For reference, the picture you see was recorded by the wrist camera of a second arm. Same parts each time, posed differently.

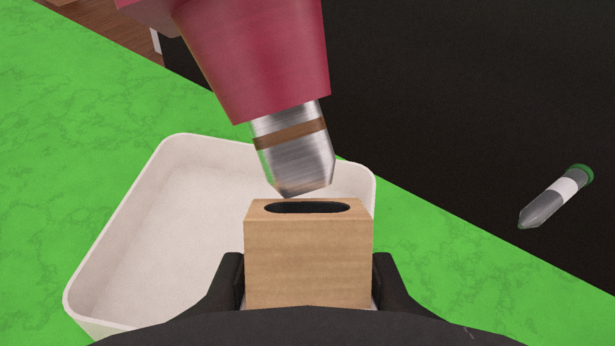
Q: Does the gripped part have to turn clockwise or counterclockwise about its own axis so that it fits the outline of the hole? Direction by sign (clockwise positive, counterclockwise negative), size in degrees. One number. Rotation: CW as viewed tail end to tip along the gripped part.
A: 0

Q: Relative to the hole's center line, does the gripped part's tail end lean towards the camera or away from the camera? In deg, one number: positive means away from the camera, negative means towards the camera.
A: 0

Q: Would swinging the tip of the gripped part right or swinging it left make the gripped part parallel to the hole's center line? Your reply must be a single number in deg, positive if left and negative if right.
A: 17

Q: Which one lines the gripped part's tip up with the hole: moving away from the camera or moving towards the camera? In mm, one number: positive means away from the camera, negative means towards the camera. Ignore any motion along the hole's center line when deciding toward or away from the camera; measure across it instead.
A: -3.2

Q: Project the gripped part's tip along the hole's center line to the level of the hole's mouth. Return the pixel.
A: [307, 203]

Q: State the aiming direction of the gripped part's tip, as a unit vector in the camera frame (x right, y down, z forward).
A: [0.30, 0.94, 0.18]

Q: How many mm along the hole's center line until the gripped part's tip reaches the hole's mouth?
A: 2.9 mm

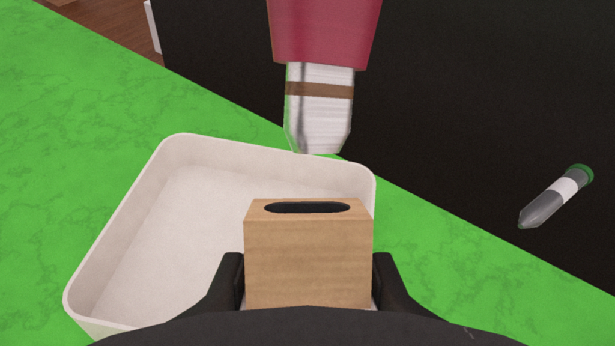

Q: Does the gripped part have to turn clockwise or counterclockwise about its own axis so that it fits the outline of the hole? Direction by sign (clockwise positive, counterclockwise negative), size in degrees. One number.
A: 31

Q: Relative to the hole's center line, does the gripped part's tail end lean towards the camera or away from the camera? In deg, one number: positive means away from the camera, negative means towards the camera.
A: -1

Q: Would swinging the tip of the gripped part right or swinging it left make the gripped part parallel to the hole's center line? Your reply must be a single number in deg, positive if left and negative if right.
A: -4

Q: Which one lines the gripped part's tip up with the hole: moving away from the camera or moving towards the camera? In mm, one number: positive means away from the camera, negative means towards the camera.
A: -4.0

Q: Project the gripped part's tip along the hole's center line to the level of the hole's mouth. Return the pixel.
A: [316, 202]

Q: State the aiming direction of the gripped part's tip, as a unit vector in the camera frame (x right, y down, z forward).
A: [-0.06, 0.98, 0.19]

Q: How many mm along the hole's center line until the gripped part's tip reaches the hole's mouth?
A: 11.0 mm

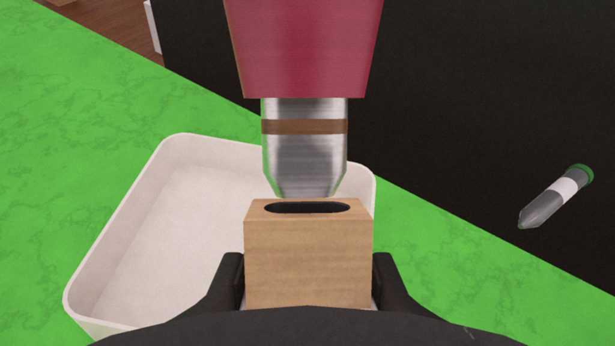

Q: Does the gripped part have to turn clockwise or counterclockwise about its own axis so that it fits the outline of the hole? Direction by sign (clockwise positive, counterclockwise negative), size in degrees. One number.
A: 2

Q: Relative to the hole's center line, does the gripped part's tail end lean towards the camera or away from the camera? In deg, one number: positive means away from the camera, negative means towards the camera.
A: 0

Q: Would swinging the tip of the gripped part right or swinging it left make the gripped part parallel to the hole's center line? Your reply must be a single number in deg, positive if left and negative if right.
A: 0

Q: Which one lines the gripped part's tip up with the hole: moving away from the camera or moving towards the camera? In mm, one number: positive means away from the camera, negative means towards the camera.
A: 7.5

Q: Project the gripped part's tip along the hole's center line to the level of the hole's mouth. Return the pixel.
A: [305, 217]

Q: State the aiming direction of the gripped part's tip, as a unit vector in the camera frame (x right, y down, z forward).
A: [0.00, 0.98, 0.18]

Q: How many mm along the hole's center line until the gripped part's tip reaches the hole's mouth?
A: 4.4 mm

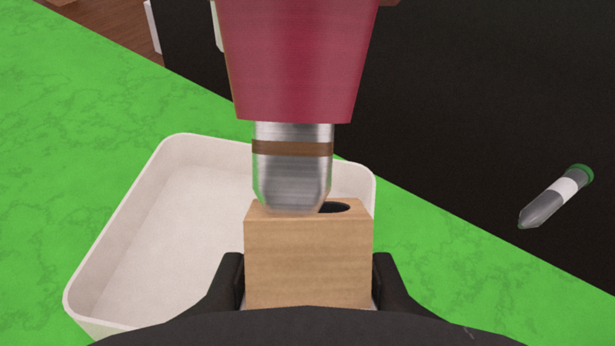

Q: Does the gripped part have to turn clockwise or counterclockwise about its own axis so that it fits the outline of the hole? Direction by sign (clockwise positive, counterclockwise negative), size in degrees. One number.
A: -3

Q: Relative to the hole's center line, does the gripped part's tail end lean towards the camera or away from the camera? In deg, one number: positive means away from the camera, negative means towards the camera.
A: -2

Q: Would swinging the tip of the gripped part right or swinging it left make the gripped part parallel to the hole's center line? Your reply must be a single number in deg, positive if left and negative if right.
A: -2

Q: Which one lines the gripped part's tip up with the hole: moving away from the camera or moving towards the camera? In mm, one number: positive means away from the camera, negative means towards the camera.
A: 3.8

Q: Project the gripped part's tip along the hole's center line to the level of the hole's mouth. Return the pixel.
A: [290, 212]

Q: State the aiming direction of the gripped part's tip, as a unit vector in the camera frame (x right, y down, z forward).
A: [-0.03, 0.98, 0.21]

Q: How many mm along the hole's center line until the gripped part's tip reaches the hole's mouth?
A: 0.4 mm

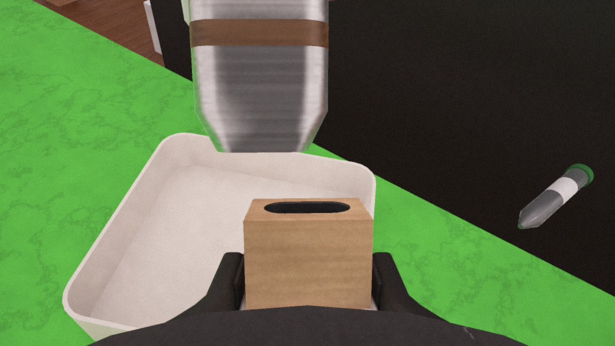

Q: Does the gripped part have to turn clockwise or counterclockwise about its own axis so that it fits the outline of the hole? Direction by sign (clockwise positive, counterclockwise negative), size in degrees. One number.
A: 0

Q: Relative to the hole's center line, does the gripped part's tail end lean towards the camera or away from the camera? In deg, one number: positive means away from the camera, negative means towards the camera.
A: 0

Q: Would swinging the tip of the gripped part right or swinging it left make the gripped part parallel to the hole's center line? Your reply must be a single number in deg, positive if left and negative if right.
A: 0

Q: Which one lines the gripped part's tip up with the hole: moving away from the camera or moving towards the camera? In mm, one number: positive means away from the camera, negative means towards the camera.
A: 30.8

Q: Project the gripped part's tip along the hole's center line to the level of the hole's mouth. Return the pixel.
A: [266, 272]

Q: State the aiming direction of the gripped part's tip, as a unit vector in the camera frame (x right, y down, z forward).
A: [0.00, 0.98, 0.18]

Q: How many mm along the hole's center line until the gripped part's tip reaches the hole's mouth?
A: 15.8 mm

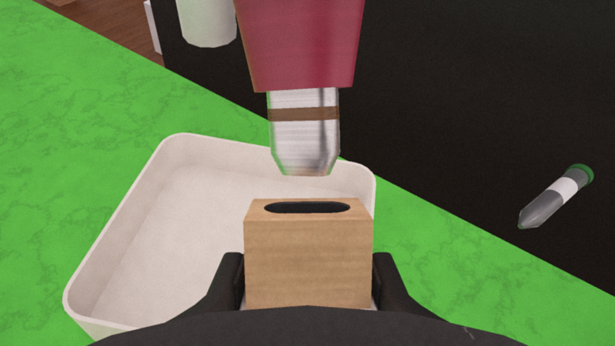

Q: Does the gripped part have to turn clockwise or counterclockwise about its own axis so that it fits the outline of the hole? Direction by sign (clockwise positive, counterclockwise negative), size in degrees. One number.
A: -25

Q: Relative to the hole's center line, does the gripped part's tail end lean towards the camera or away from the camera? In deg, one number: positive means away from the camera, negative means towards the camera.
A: 0

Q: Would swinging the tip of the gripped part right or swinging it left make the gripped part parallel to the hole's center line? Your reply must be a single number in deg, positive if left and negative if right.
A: 3

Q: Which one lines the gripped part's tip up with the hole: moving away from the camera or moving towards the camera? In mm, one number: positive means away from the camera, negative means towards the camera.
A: -3.9

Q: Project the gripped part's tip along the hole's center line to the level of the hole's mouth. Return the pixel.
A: [305, 202]

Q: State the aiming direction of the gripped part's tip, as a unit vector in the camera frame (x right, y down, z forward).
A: [0.05, 0.98, 0.19]

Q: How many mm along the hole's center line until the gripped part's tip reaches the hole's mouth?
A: 6.3 mm

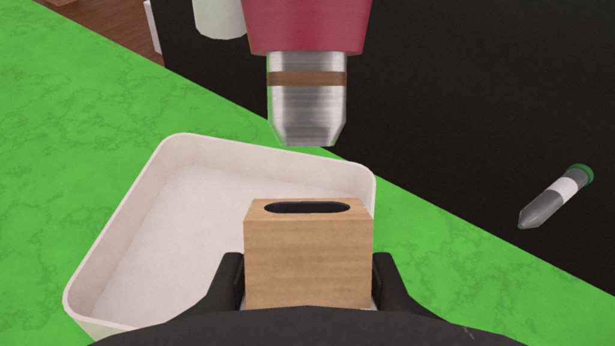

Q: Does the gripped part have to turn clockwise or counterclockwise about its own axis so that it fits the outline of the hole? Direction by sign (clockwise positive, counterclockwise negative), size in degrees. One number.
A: 0

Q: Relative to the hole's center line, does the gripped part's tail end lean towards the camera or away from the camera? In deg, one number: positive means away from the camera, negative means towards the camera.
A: 0

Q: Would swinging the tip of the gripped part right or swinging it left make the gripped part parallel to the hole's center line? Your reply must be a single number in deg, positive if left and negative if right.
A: 0

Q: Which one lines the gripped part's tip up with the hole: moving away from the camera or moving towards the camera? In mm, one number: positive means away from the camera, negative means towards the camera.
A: 0.0

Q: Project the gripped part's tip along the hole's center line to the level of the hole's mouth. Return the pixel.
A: [307, 207]

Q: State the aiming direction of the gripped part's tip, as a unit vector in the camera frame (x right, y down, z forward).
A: [0.00, 0.98, 0.18]

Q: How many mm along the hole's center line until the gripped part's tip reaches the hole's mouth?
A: 13.0 mm

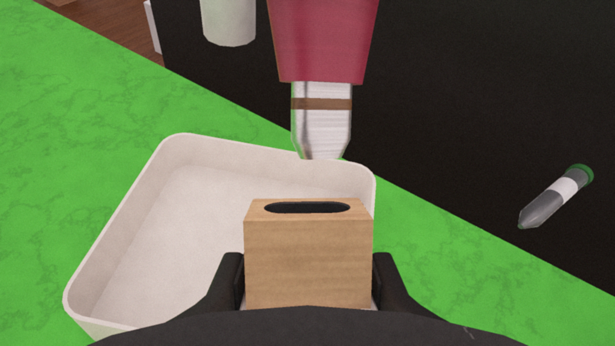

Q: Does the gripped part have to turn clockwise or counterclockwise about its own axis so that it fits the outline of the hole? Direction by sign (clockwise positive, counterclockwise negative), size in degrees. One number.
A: 26

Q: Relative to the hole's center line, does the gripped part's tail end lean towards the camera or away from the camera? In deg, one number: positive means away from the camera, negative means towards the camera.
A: 1

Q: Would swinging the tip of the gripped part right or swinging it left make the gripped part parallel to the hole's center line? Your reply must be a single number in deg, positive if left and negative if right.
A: -1

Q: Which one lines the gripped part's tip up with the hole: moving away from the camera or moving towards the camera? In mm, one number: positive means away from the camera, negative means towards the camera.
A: -15.2

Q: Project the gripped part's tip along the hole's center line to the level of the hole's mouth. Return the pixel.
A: [320, 190]

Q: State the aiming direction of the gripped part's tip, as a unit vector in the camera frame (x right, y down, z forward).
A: [-0.02, 0.98, 0.17]

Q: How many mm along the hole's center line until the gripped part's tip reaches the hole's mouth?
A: 8.2 mm
